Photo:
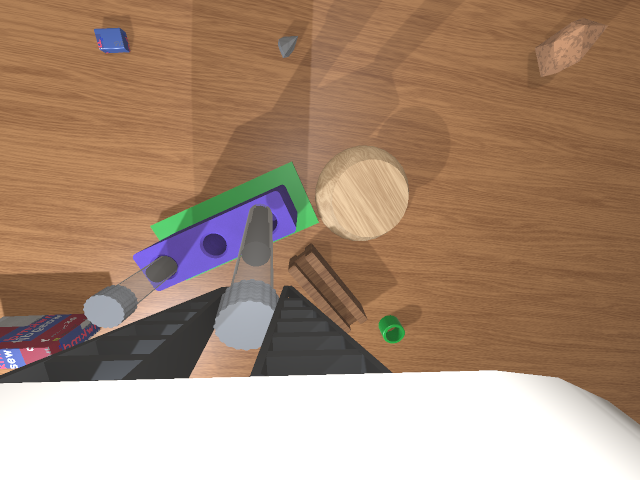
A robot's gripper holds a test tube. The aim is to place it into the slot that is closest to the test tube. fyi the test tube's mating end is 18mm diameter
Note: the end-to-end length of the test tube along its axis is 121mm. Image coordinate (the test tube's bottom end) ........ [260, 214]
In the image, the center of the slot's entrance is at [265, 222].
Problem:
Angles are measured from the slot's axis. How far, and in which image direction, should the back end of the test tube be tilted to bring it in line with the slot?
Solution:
6.4° to the left

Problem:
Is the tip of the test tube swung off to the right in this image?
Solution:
No.

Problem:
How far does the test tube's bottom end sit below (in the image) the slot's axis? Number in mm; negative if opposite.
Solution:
-8.5

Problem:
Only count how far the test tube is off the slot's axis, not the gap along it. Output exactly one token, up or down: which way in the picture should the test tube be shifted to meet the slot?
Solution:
down

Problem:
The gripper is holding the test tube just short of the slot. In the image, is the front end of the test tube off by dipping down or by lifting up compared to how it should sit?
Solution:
up

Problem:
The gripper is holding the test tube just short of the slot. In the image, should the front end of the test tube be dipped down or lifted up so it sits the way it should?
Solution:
down

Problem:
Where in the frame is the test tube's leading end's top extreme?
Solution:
[259, 204]

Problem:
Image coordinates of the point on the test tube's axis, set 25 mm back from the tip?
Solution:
[259, 226]

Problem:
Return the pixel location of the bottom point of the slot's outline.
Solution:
[265, 234]

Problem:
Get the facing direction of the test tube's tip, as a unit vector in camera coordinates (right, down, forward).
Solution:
[-0.18, -0.42, 0.89]

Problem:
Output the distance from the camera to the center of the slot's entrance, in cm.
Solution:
21.1 cm

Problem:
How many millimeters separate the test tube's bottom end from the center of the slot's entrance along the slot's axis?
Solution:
Hard to tell at this size: about 1 to 23 mm. A closer look would help.

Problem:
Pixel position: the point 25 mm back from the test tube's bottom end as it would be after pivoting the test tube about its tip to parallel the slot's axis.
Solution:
[254, 221]

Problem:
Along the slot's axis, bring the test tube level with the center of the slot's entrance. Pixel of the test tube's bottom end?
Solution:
[262, 212]
